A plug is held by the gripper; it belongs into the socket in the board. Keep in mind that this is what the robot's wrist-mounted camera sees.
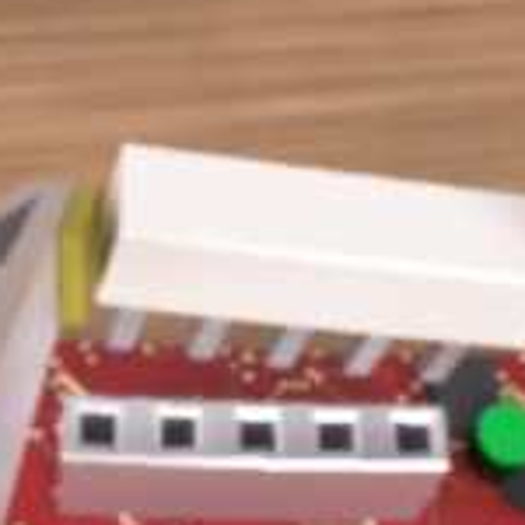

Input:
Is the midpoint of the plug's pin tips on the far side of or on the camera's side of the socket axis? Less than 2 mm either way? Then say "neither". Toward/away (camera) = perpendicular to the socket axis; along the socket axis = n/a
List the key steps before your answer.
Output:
Leading end at [277, 356], socket at [258, 432]
Gap along the axis ≈ 4.9 mm
Pushed straight in, it lands at [270, 377]
Its miss has a component of 55.9 px away from the camera
Scale that way ≈ 8.8 px/mm
Offset = 55.9 / 8.8 = 6.4 mm
So: Far side
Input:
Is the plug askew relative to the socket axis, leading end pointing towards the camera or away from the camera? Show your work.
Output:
If it were straight, the plug would be seen about 28° from end-on
It's seen about 30° from end-on
Its rear end leans 30 - 28 = 2° away from the camera, so its leading end points towards the camera
So: Towards
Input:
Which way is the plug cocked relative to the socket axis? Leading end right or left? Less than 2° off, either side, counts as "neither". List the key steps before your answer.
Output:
Leading end at [277, 356]
20 mm back along its center line: [334, 258]
If it were straight, that would be at [309, 256]
The difference has a component of 23.7 px right
At about 11.19 px/mm, that's 23.7 / 11.19 = 2.1 mm
Its rear end leans asin(2.1 / 20) = 6° that way, so its leading end points left
So: Left
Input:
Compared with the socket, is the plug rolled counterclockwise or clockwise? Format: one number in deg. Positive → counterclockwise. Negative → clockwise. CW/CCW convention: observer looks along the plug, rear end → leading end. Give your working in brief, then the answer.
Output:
Across its leading end, its midline runs from [107, 336] to [440, 372]
Matched to the socket, that would run from [106, 340] to [440, 368]
So it's rolled about 1° clockwise
So: -1
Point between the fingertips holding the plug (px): [337, 222]
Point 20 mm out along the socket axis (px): [288, 342]
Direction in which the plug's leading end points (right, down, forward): [-0.25, 0.61, 0.75]
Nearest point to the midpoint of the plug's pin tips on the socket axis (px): [265, 412]
